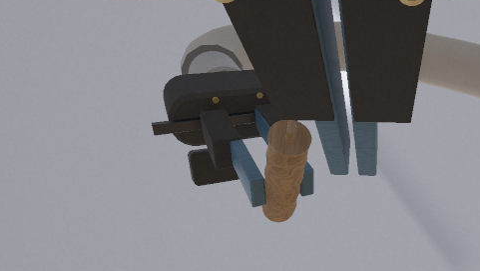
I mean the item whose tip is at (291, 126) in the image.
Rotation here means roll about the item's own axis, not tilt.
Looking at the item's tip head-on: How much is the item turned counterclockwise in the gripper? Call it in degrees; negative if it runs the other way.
-22
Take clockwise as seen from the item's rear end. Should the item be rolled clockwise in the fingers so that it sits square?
Yes
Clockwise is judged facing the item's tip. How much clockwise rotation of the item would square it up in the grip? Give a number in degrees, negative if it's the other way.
-22
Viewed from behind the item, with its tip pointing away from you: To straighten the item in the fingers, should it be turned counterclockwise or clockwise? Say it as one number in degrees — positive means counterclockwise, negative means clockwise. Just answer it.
-22
